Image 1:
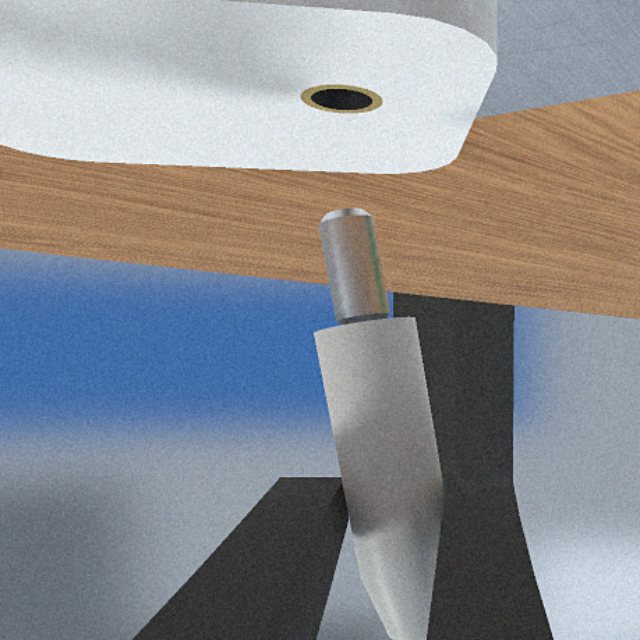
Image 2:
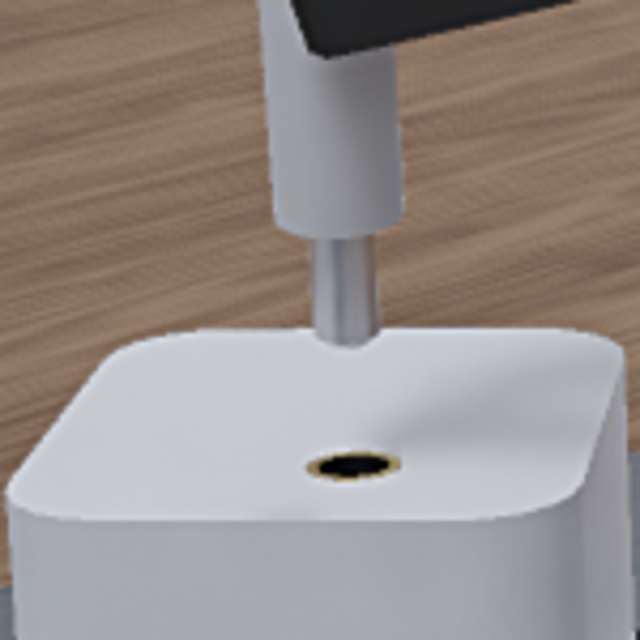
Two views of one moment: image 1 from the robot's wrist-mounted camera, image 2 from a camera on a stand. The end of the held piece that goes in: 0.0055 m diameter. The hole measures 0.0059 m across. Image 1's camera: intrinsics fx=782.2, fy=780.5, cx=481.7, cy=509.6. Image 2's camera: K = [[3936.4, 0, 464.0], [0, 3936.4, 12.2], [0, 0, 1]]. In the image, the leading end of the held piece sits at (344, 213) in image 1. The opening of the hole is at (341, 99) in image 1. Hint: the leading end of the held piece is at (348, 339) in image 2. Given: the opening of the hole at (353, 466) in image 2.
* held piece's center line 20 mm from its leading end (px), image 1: (380, 413)
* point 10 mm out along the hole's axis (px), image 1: (344, 207)
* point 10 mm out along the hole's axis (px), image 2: (347, 346)
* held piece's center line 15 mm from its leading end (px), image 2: (336, 166)
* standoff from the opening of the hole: 11 mm
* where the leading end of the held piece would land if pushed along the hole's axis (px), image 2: (354, 466)
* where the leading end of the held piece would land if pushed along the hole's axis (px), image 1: (341, 99)
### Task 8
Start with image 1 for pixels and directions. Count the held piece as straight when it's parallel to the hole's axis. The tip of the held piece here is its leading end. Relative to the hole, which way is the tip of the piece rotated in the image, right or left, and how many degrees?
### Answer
Left, 9 degrees
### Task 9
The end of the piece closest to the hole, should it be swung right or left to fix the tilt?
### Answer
It should be swung right.
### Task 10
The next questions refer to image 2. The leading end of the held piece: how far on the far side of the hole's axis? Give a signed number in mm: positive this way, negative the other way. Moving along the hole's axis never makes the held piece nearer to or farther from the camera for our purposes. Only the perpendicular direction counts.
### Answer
0
